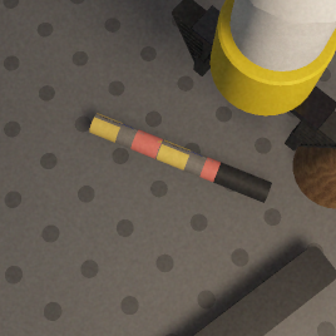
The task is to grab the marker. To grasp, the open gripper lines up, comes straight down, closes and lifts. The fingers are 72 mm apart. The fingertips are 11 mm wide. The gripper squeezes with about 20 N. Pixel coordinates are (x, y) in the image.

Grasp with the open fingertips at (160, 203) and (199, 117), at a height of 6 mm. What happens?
It's held firmly, and lifts cleanly.
